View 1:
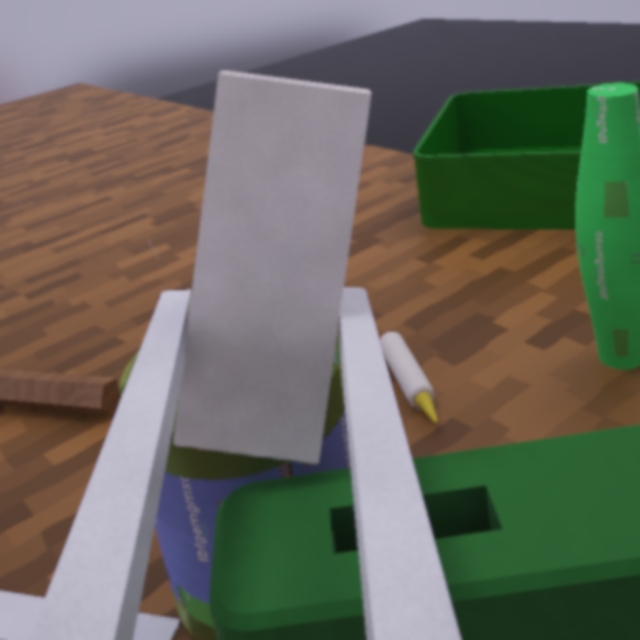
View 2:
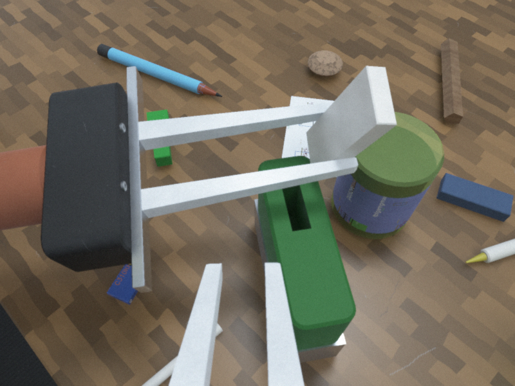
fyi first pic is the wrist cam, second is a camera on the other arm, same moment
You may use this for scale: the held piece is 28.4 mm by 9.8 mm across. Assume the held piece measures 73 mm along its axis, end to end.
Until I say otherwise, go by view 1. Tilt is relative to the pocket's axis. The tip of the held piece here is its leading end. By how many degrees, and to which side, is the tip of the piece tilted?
17° to the left
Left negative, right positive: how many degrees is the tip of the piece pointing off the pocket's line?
-17°
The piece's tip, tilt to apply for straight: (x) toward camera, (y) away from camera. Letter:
y
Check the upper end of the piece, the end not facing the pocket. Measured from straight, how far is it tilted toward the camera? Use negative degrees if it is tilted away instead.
-12°
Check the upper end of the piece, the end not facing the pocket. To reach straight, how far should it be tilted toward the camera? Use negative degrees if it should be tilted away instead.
12°
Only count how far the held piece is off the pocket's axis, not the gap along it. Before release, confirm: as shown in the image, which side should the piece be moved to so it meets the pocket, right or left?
Right
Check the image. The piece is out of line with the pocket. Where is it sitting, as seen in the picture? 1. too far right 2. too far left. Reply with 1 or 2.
2
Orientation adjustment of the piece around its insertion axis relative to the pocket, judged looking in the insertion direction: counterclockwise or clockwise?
counterclockwise
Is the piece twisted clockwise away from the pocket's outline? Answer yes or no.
Yes
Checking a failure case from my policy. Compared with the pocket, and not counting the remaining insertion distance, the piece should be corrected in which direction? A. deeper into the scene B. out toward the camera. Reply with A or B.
B
